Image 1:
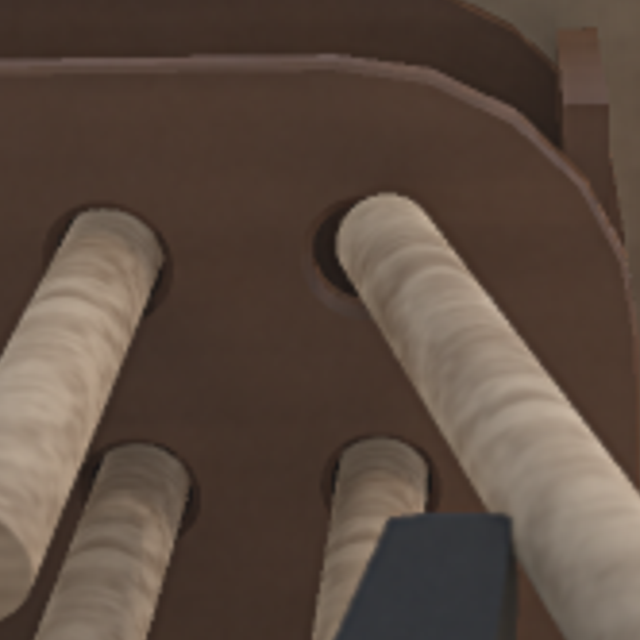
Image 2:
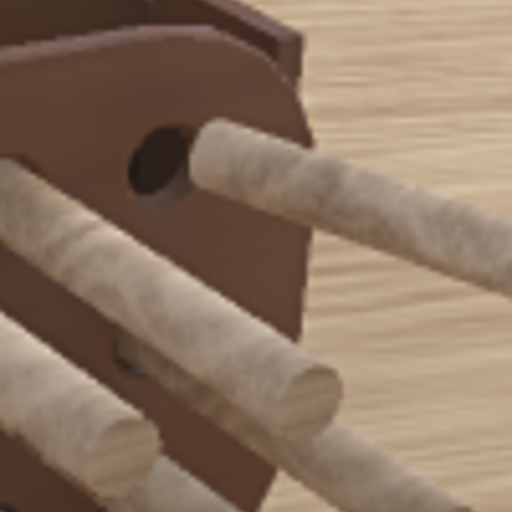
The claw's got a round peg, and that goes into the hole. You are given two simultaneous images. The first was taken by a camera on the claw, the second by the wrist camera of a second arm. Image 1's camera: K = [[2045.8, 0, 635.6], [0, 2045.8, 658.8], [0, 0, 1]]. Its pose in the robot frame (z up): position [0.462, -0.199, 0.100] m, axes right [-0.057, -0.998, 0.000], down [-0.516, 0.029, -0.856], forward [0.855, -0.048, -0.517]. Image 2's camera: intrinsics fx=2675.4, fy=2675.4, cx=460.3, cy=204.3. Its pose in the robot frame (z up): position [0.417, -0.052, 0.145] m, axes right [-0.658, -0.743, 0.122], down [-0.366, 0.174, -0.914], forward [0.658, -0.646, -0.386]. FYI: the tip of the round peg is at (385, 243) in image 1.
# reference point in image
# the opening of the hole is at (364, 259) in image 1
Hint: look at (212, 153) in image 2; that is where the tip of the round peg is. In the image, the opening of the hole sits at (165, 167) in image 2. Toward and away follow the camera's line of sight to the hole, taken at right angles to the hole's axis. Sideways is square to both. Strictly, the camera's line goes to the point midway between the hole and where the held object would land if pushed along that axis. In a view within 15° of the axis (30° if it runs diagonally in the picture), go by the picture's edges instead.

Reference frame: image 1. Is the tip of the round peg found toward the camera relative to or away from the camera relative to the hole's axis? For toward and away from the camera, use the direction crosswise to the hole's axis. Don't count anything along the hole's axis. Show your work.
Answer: Image 1: tip at (385, 243), hole at (364, 259)
Image 2: tip at (212, 153), hole at (165, 167)
Let g be the gap along the axis, d the offset away from image 1's camera, and s the offset to the right in image 1
s ≈ 1.2 mm
In image 1 it looks -1.3 mm out along the axis: 0.35 g + 0.94 d - 0.01 s = -1.3
In image 2 it looks 2.9 mm out along the axis: 0.68 g + 0.28 d + 0.68 s = 2.9
Solving: g = 4.3 mm, d = -3.0 mm
=> toward
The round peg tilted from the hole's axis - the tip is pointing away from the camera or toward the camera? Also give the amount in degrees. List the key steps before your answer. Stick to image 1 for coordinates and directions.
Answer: Tip at (385, 243)
50 mm back along its center line: (614, 580)
If it were straight, that would be at (330, 636)
The difference has a component of 80.1 px toward the camera
At about 19.88 px/mm, that's 80.1 / 19.88 = 4.0 mm
Its rear end leans asin(4.0 / 50) = 5° that way, so its tip points away from the camera
=> away, 5°
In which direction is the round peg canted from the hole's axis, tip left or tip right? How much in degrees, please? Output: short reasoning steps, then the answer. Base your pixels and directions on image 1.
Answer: Tip at (385, 243)
50 mm back along its center line: (614, 580)
If it were straight, that would be at (330, 636)
The difference has a component of 271.2 px right
At about 22.82 px/mm, that's 271.2 / 22.82 = 11.9 mm
Its rear end leans asin(11.9 / 50) = 14° that way, so its tip points left
=> left, 14°
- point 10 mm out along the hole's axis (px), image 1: (355, 315)
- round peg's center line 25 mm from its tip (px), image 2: (444, 235)
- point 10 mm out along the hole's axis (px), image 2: (232, 207)
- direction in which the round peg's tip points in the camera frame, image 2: [-0.83, -0.28, 0.49]
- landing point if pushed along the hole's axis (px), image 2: (184, 137)
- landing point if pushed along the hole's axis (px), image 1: (388, 221)
